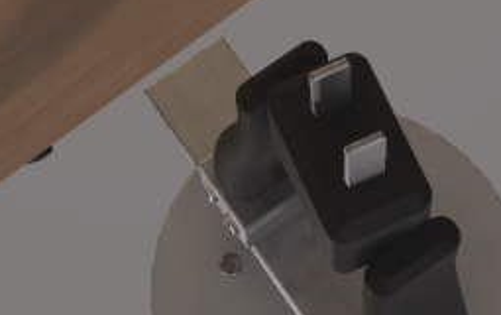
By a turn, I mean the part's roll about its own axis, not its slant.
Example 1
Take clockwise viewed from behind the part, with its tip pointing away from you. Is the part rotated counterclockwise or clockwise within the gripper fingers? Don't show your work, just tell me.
counterclockwise
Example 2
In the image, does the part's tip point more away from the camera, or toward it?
toward
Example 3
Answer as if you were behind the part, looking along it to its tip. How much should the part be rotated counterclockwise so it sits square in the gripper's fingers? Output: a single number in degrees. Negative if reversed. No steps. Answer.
-11.2
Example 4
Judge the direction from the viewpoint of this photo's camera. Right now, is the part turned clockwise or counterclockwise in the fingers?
clockwise
